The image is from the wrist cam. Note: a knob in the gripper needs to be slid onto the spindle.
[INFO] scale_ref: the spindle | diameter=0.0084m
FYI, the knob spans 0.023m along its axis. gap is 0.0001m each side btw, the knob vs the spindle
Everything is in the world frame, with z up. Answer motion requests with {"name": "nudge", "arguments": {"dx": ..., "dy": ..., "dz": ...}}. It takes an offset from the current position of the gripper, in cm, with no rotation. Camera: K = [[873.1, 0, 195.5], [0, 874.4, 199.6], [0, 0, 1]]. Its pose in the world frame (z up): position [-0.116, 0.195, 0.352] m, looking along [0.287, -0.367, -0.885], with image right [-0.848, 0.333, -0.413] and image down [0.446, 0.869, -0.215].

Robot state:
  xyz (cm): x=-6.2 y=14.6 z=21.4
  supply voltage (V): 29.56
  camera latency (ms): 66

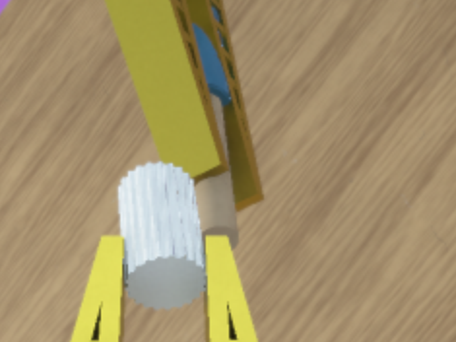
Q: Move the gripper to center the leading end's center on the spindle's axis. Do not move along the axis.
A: {"name": "nudge", "arguments": {"dx": -0.2, "dy": 0.9, "dz": -1.7}}
